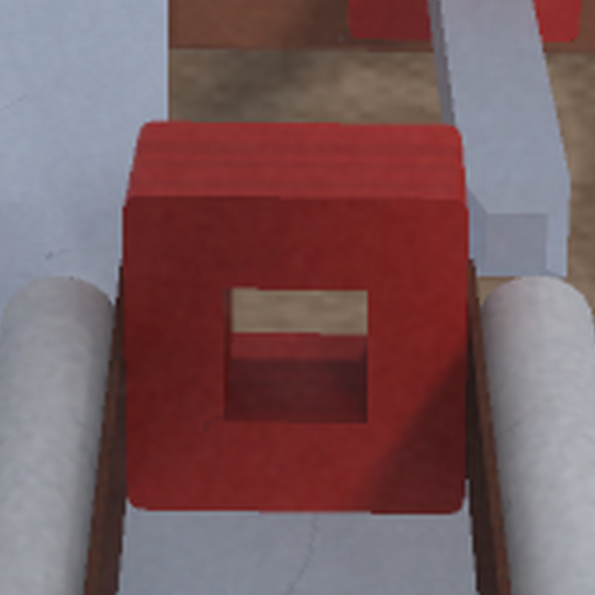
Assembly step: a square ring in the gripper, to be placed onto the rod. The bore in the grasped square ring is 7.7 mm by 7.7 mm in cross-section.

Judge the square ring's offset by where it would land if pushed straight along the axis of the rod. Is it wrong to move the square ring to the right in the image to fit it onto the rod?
No

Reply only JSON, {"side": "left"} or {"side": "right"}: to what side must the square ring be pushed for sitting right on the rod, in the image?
{"side": "right"}

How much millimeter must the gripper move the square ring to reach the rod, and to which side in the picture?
13 mm to the right

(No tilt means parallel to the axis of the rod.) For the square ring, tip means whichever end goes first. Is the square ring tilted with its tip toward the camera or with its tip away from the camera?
It's tilted 3.3° with its tip away from the camera.

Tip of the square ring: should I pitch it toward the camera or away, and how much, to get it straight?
Toward, 3.3°

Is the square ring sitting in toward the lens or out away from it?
in

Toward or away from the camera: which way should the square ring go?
Away from the camera
